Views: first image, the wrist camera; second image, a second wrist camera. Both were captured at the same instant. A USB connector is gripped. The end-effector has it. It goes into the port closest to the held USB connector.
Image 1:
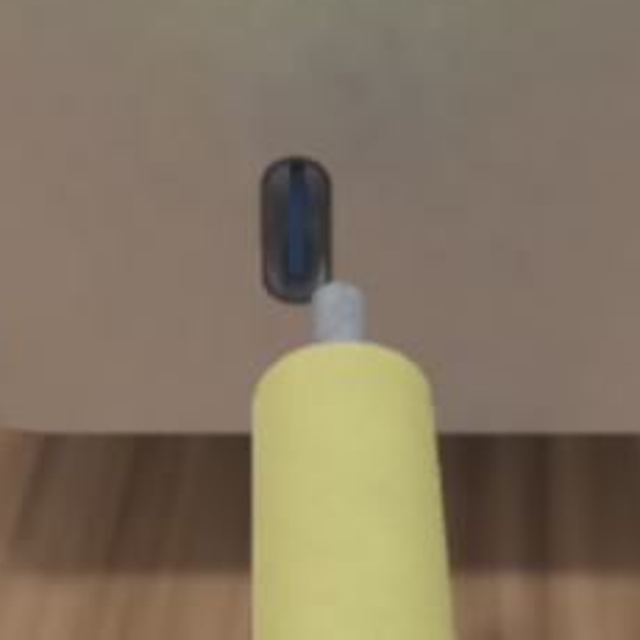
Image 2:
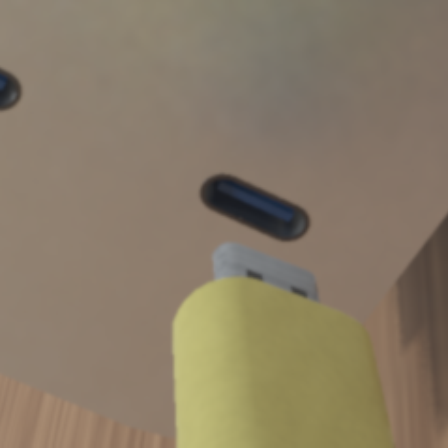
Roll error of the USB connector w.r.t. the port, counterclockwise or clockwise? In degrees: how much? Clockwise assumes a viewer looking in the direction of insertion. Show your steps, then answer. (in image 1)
Across its tip, its midline runs from x=311, y=343 to x=362, y=342
Matched to the port, that would run from x=311, y=343 to x=362, y=342
So it's rolled about 0°
So: 0°
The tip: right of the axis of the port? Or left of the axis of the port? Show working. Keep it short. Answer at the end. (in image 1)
Tip at x=337, y=343, port at x=296, y=231
Gap along the axis ≈ 9.7 mm
Pushed straight in, it lands at x=335, y=227
Its miss has a component of 39.4 px right
Scale that way ≈ 18.73 px/mm
Offset = 39.4 / 18.73 = 2.1 mm
So: right
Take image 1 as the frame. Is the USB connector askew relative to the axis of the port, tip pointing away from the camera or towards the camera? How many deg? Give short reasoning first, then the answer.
Tip at x=337, y=343
10 mm back along its center line: x=344, y=499
If it were straight, that would be at x=338, y=485
The difference has a component of 15.1 px away from the camera
At about 17.17 px/mm, that's 15.1 / 17.17 = 0.9 mm
Its tail end leans asin(0.9 / 10) = 5° that way, so its tip points towards the camera
So: 5° towards
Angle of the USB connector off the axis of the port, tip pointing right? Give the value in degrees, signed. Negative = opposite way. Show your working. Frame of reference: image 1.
Tip at x=337, y=343
10 mm back along its center line: x=344, y=499
If it were straight, that would be at x=338, y=485
The difference has a component of 5.9 px right
At about 22.29 px/mm, that's 5.9 / 22.29 = 0.3 mm
Its tail end leans asin(0.3 / 10) = 2° that way, so its tip points left
So: -2
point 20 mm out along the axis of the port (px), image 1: x=291, y=494
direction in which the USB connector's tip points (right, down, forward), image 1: [-0.03, -0.52, 0.86]
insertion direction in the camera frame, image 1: [0.00, -0.44, 0.90]
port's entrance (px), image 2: x=255, y=208
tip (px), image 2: x=264, y=266
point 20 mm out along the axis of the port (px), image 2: x=252, y=388
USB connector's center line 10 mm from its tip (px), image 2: x=277, y=365
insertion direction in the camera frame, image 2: [0.00, -0.44, 0.90]
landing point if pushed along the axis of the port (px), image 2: x=265, y=187
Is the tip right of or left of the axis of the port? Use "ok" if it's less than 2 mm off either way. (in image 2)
ok
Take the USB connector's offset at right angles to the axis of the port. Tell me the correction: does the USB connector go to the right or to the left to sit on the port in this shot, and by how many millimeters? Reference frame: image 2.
To the left, 0.8 millimeters
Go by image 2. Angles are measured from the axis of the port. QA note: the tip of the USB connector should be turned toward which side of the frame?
Right
